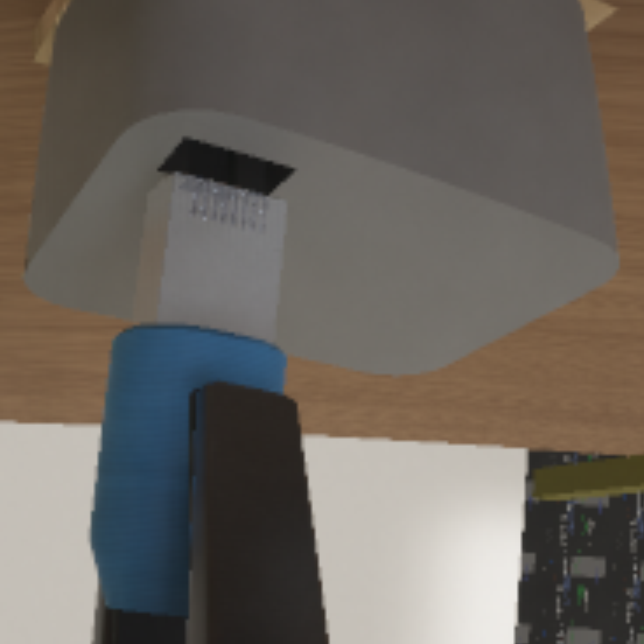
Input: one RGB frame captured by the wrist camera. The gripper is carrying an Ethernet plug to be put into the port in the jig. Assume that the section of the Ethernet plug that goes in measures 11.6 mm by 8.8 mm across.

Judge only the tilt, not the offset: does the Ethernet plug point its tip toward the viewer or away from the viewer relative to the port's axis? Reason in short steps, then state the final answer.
If it were straight, the Ethernet plug would be seen about 59° from end-on
It's seen about 69° from end-on
Its rear end leans 69 - 59 = 10° away from the viewer, so its tip points toward the viewer
So: Toward

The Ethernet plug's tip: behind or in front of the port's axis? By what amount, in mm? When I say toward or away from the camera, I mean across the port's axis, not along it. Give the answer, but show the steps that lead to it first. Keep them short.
Tip at [217, 194], port at [226, 169]
Gap along the axis ≈ 3.1 mm
Pushed straight in, it lands at [219, 167]
Its miss has a component of 1.9 px toward the viewer
Scale that way ≈ 5.37 px/mm
Offset = 1.9 / 5.37 = 0.4 mm
So: In front, 0.4 mm

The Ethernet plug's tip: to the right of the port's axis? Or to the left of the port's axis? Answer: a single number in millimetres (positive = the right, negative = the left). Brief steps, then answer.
Tip at [217, 194], port at [226, 169]
Gap along the axis ≈ 3.1 mm
Pushed straight in, it lands at [219, 167]
Its miss has a component of 7.5 px to the left
Scale that way ≈ 10.34 px/mm
Offset = 7.5 / 10.34 = 0.7 mm
So: -0.7

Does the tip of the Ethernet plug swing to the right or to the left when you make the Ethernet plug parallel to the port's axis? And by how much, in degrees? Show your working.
Tip at [217, 194]
30 mm back along its center line: [182, 504]
If it were straight, that would be at [205, 497]
The difference has a component of 23.0 px to the left
At about 11.29 px/mm, that's 23.0 / 11.29 = 2.0 mm
Its rear end leans asin(2.0 / 30) = 4° that way, so its tip points to the right
So: Left, 4 degrees
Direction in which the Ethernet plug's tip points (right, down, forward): [0.11, -0.99, 0.05]
